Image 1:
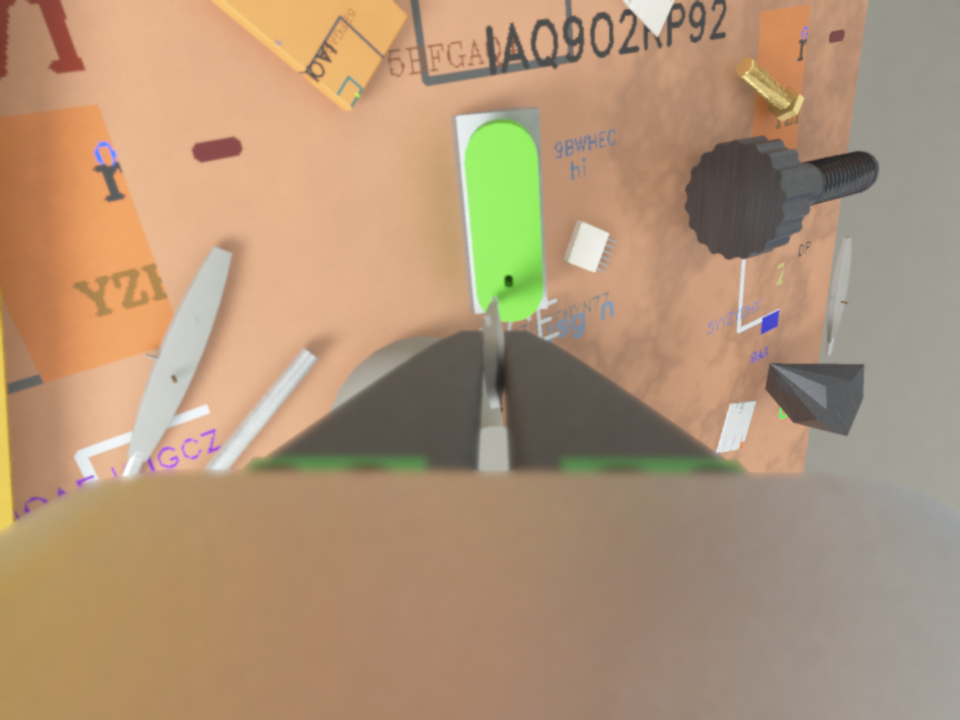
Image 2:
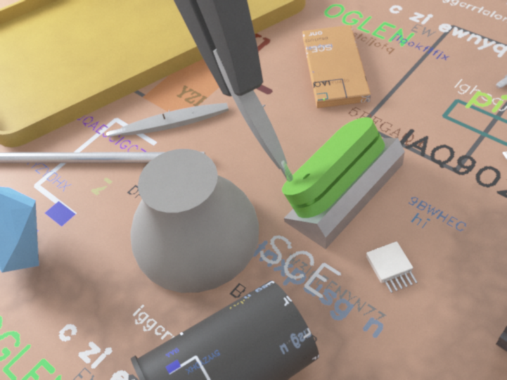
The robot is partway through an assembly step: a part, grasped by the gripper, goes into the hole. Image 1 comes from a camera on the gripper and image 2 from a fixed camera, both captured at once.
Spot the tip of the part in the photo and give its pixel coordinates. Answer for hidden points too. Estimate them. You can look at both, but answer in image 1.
x=494, y=300
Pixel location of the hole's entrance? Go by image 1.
x=508, y=281
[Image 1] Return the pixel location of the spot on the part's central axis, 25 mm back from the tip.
x=494, y=325
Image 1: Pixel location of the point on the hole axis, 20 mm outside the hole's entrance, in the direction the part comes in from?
x=509, y=302
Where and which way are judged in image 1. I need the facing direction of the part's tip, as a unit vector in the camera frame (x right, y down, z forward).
[0.03, -0.39, 0.92]
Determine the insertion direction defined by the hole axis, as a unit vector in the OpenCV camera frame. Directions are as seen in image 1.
[0.02, -0.43, 0.90]
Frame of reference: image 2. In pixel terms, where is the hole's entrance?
x=306, y=176
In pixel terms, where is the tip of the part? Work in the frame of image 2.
x=291, y=180
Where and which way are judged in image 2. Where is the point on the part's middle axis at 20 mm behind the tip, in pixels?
x=272, y=147
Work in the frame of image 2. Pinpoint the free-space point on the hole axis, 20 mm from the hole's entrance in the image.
x=286, y=143
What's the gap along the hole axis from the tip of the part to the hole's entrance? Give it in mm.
2 mm
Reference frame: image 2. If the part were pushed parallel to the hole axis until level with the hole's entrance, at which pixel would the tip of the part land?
x=292, y=182
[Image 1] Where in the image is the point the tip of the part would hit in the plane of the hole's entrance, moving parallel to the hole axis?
x=494, y=298
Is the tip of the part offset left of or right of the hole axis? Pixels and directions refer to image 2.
Left
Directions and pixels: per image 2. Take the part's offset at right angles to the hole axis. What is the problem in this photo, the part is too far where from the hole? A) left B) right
A
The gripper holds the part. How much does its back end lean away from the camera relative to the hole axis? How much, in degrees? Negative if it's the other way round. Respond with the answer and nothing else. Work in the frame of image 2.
1
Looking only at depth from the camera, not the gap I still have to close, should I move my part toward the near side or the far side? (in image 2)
Toward the near side.
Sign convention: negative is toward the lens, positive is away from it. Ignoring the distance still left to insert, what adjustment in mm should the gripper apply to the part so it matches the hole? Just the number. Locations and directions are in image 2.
-1
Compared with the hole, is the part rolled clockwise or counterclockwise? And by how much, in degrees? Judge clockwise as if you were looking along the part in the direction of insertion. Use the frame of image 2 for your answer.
Counterclockwise, 9°
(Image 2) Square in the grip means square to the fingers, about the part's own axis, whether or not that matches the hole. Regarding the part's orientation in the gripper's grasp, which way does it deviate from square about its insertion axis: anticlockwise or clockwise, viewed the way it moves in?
Anticlockwise
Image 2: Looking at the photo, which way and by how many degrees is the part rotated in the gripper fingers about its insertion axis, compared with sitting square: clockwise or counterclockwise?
counterclockwise, 13°
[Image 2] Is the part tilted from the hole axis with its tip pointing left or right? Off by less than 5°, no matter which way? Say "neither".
neither
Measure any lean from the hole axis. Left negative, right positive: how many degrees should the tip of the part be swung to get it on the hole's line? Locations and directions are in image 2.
3°
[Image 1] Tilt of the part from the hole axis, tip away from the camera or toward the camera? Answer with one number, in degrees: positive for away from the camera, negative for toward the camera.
3
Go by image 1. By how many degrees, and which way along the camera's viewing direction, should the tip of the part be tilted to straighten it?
3° toward the camera
